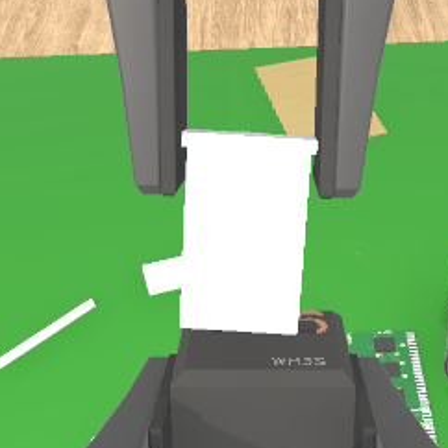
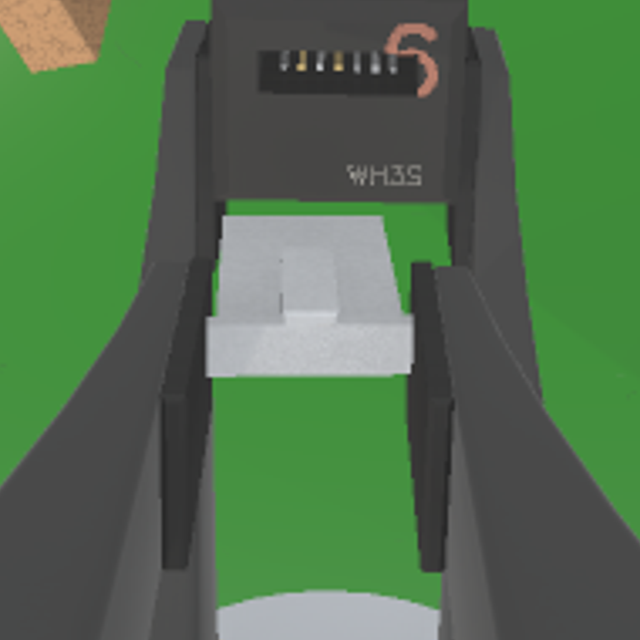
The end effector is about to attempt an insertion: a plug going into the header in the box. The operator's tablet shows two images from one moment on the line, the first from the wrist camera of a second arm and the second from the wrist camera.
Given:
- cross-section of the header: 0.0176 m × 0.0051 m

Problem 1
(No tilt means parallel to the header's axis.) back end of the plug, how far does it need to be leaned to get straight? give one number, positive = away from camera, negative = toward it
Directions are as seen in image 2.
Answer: +8°

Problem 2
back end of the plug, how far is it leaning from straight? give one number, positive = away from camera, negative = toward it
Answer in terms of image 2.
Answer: -8°

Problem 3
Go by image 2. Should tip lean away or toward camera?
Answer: toward

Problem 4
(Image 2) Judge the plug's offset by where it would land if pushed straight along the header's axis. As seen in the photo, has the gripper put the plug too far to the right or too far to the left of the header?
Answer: It has put it too far to the left.

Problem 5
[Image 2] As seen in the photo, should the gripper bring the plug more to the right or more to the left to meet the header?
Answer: It should bring it more to the right.

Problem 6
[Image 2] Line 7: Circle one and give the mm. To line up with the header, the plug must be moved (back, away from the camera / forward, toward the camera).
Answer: Forward, toward the camera, 15.9 mm

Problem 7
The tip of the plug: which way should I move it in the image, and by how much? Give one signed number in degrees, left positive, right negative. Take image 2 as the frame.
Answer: -3°

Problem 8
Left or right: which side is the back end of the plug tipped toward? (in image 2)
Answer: Right

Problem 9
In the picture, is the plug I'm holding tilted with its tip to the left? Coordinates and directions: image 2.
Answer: Yes
